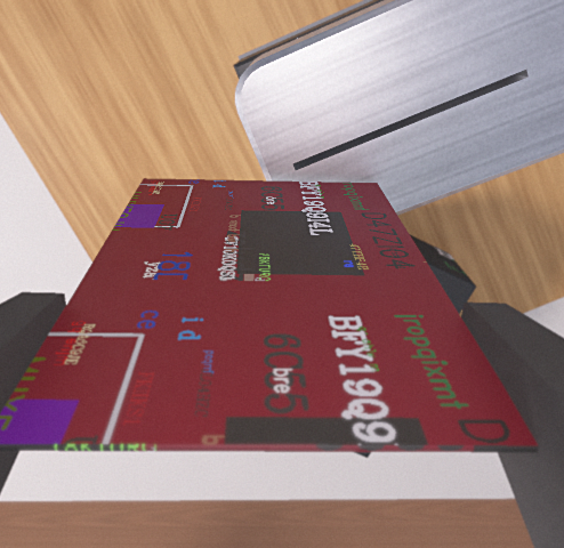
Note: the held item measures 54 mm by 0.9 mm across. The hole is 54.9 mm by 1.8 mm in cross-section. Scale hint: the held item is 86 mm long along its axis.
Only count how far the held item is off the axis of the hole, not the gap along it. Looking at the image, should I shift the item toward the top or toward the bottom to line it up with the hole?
Shift it toward the top of the image.

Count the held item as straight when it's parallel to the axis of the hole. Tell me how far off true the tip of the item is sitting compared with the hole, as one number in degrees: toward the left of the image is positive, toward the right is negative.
2.3°

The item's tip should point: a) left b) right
b

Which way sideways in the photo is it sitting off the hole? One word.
left

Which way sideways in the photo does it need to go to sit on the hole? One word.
right

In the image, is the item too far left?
Yes

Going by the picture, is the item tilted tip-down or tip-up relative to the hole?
tip-up

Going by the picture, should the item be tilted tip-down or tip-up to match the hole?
tip-down

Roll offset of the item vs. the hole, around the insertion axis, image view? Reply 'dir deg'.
cw 24.0

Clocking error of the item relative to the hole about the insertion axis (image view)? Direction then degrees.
CW 24.0 deg

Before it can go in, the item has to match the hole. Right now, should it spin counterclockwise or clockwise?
counterclockwise
